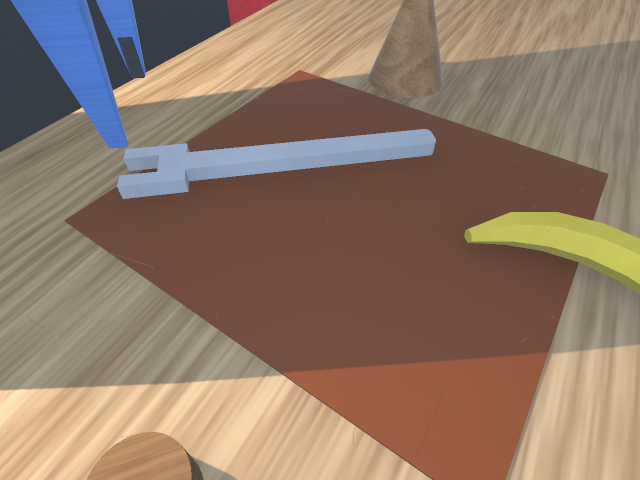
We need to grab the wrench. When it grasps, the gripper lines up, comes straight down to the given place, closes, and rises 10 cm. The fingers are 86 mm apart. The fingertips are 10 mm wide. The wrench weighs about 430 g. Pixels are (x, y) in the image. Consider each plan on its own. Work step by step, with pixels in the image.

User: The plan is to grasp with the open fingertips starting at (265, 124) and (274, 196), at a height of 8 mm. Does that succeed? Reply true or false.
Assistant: Way in: clear.
The fingers overlap it by 3 mm from their tips.
Width at the pads: 18 mm
Once gripped, the pads press on it head-on.
Weight: about 430 g
Center of mass: (270, 158), 1 mm horizontally from the middle of where it's gripped
The pads can hold that.
Answer: true

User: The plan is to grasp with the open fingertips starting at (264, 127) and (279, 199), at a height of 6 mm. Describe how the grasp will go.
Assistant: Way in: clear.
The fingers overlap it by 5 mm from their tips.
Width at the pads: 18 mm
Once gripped, the pads press on it head-on.
Weight: about 430 g
Center of mass: (270, 158), 0 mm horizontally from the middle of where it's gripped
The pads can hold that.
Answer: It's held firmly, and lifts cleanly.
